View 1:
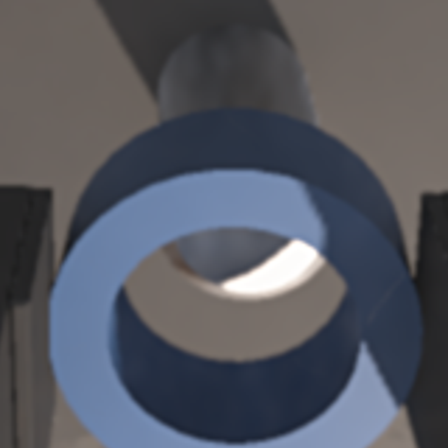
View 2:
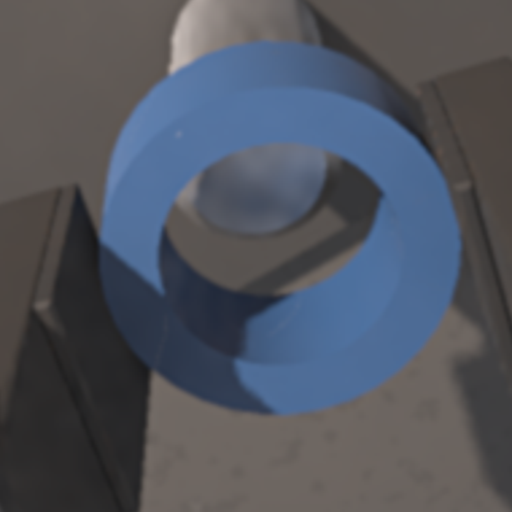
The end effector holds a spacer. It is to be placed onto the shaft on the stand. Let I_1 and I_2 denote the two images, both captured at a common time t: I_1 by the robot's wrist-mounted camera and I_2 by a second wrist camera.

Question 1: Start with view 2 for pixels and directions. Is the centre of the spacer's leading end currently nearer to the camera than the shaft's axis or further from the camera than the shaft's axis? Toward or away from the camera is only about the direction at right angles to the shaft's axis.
Nearer
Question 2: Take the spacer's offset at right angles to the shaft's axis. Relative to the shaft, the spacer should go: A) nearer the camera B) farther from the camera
B
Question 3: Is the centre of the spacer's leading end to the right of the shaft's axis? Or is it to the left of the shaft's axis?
Right
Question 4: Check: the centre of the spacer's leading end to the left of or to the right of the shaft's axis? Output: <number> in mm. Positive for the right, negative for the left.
+1.7
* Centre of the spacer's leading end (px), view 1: [234, 262]
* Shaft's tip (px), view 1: [248, 223]
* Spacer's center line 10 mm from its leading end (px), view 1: [234, 313]
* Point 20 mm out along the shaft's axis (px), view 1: [259, 313]
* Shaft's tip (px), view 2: [252, 168]
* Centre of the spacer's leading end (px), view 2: [270, 195]
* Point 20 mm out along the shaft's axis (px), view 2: [257, 256]
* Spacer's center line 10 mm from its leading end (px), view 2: [277, 236]
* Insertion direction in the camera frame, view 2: [0.00, -0.35, 0.94]
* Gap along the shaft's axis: 8.6 mm
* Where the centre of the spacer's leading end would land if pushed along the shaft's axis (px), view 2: [267, 161]
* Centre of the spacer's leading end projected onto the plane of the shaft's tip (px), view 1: [231, 226]
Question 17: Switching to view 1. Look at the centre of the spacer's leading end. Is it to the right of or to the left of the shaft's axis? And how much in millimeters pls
Left, 1.9 mm
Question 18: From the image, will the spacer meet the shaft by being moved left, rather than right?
No
